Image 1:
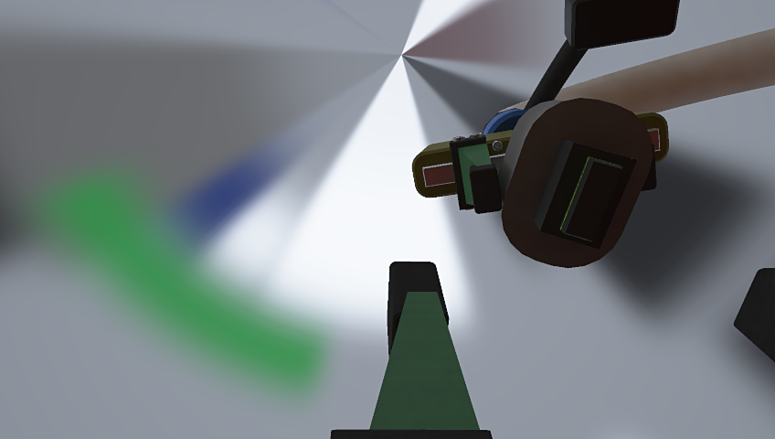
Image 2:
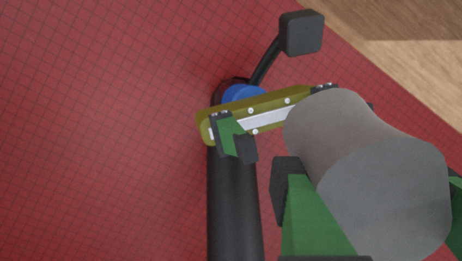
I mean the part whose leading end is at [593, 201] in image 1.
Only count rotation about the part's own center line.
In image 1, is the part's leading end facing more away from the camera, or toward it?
toward
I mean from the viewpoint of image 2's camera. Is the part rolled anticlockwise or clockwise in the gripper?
anticlockwise
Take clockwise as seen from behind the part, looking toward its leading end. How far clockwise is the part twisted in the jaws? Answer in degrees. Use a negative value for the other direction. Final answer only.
-26
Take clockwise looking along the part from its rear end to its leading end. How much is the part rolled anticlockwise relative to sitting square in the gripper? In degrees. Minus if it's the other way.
26
